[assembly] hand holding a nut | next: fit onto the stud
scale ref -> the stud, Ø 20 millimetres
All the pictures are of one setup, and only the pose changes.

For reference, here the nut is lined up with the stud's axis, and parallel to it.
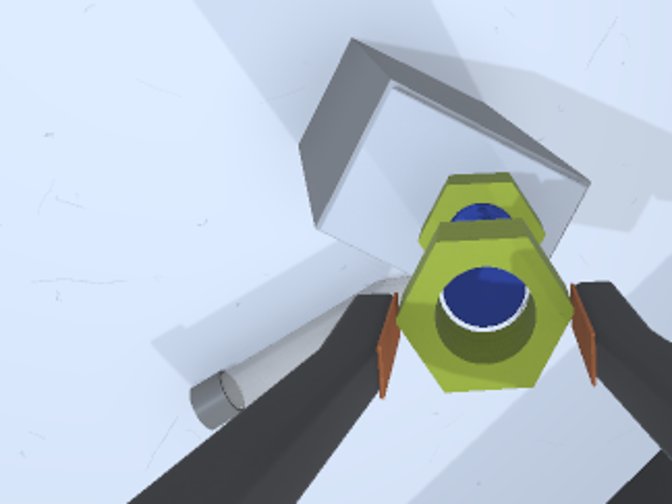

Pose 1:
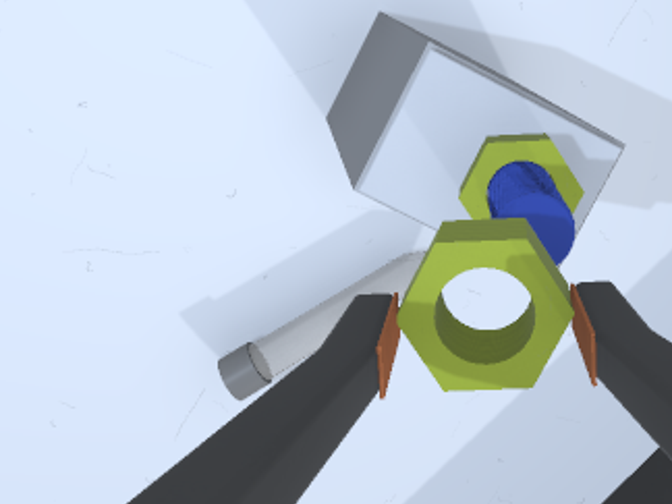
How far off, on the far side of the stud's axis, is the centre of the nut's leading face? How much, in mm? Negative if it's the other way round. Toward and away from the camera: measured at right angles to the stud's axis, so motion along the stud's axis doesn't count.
9
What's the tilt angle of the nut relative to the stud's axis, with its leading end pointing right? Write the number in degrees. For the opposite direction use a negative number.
3

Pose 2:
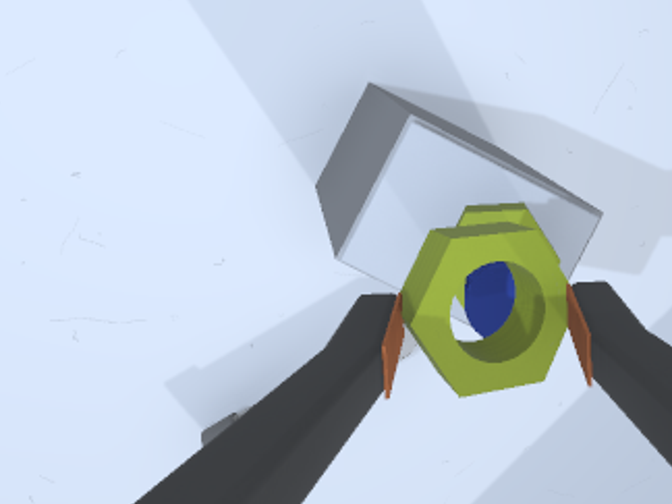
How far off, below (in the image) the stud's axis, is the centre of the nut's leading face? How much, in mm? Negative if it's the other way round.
-4
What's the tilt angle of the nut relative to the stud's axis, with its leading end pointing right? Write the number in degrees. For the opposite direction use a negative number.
-19

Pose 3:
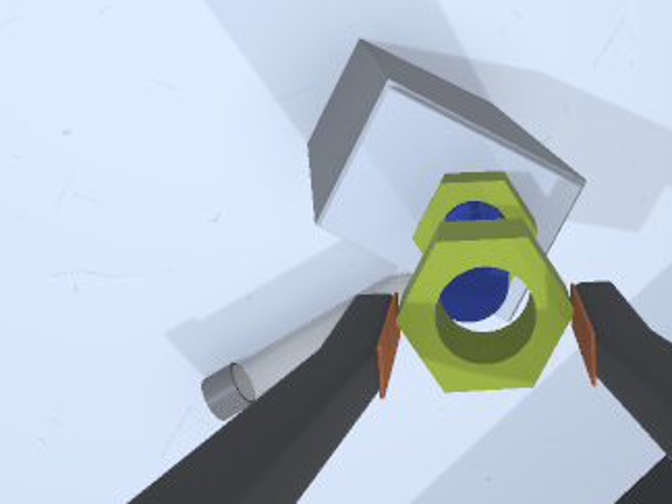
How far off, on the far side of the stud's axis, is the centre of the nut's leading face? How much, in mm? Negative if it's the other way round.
-1
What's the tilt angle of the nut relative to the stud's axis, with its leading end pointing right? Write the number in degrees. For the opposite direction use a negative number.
-2

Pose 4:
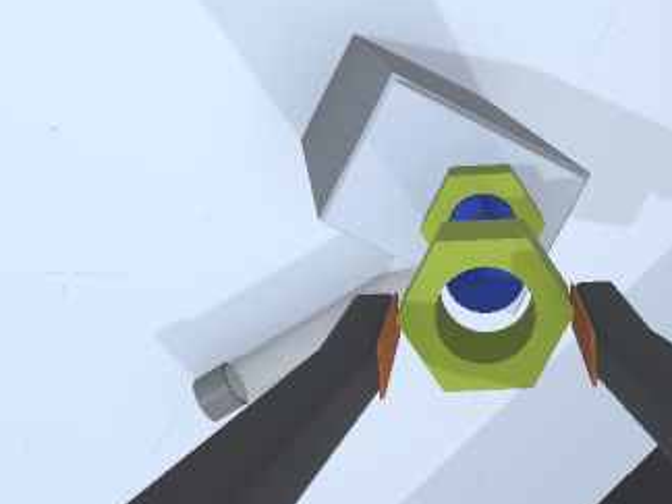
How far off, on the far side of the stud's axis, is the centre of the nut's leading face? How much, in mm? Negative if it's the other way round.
2
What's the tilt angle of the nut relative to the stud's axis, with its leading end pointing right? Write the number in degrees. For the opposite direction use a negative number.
2

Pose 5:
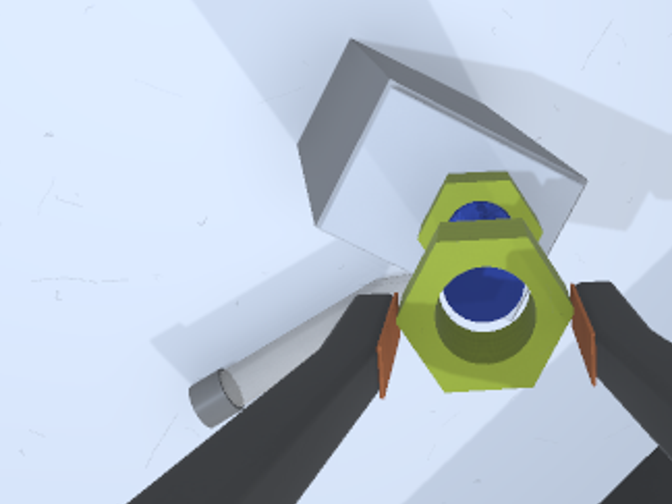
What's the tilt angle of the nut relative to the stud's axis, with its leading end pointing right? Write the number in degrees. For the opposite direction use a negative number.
0

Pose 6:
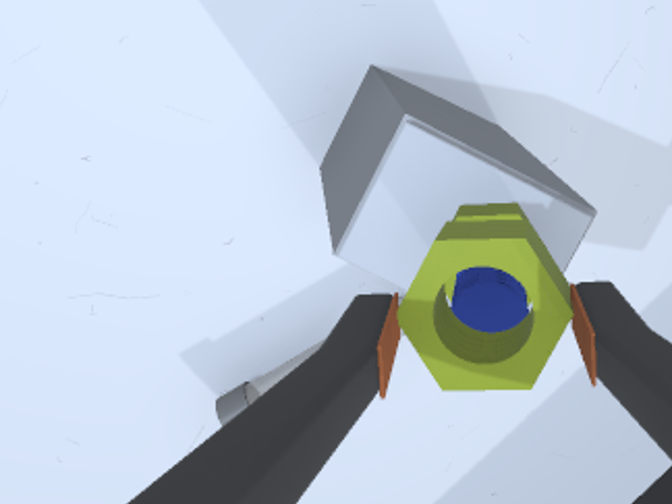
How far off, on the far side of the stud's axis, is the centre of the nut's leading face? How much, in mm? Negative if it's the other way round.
-11
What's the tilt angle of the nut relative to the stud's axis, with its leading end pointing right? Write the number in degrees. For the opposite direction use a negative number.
4

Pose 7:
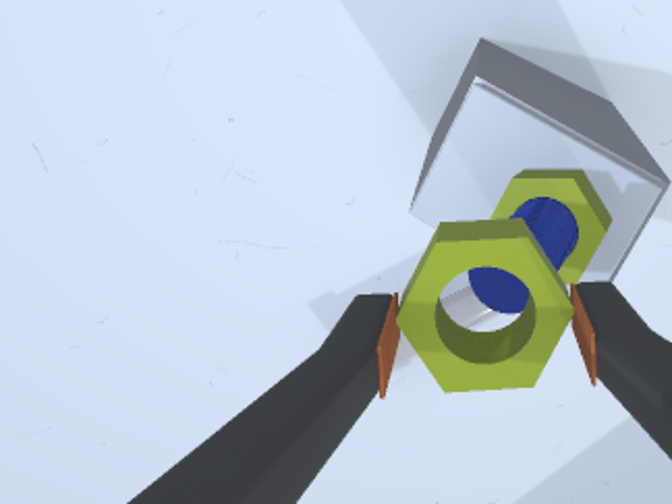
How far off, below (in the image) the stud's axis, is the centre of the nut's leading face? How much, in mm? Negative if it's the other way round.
1
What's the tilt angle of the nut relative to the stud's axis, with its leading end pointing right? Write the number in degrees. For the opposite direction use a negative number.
-18
